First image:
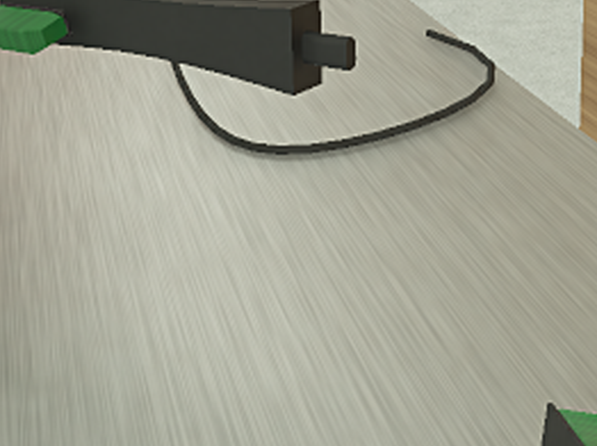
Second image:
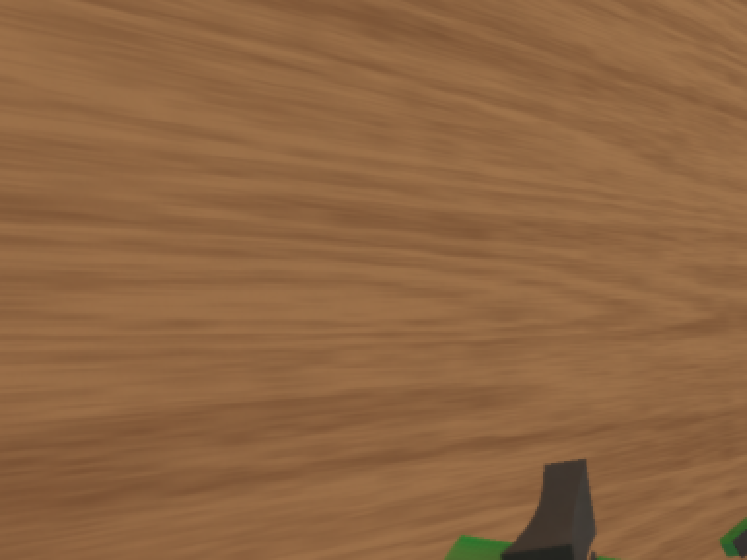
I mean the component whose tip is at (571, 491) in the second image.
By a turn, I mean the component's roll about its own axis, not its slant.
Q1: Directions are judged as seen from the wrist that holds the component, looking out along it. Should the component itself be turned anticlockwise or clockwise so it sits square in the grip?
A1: Clockwise
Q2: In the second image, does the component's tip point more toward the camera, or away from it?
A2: Away
